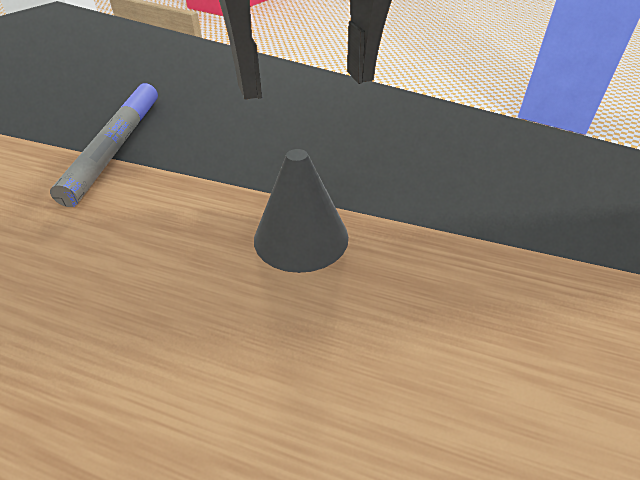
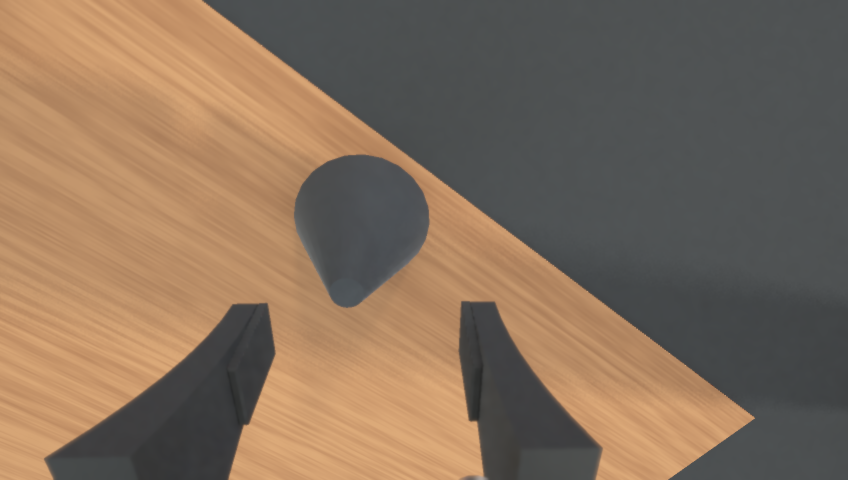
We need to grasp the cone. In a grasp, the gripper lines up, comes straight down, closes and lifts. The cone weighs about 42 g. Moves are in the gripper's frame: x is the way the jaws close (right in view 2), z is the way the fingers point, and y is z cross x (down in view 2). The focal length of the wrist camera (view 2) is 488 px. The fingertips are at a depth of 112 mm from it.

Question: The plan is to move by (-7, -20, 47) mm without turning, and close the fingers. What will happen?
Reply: The fingers miss it, and close on air.

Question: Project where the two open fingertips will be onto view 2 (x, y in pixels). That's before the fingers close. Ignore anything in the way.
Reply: (279, 179) and (423, 179)

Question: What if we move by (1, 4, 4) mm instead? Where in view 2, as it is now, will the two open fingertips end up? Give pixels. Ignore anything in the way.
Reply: (283, 332) and (462, 330)

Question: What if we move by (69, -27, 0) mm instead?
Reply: (589, 217) and (790, 216)

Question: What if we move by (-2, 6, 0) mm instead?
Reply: (269, 349) and (452, 346)

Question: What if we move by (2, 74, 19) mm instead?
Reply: (321, 475) and (450, 472)

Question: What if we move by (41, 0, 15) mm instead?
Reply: (448, 290) and (611, 289)

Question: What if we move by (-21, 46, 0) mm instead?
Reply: (216, 469) and (376, 466)

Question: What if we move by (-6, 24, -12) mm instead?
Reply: (248, 447) and (436, 444)
